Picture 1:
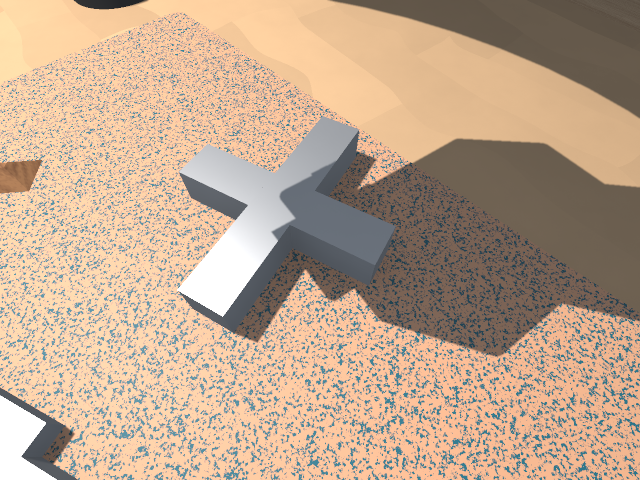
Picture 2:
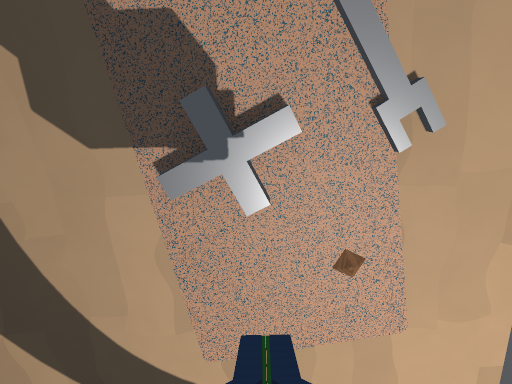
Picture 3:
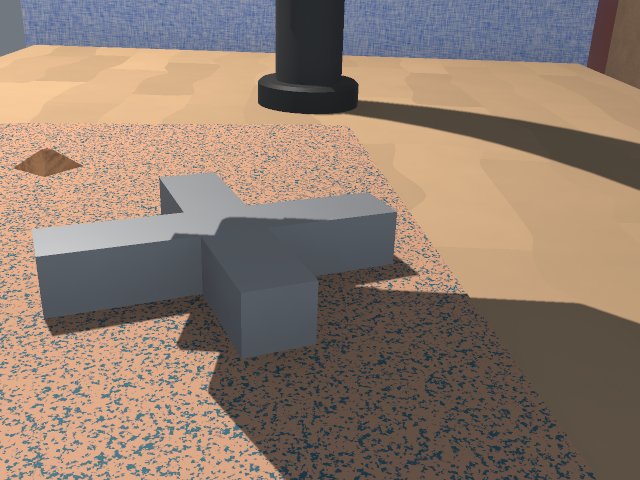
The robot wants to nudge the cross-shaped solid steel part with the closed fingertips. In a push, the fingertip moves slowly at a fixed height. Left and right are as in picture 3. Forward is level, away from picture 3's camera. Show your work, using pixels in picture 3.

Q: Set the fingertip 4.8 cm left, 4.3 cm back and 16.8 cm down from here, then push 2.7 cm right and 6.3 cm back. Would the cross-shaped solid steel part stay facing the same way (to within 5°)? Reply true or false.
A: Center of mass: (225, 247)
Path: (55, 205) to (70, 268)
Looking along the push, its line passes 6.1 cm right of the center of mass.
Pushing on the right turns it counterclockwise.
Answer: false
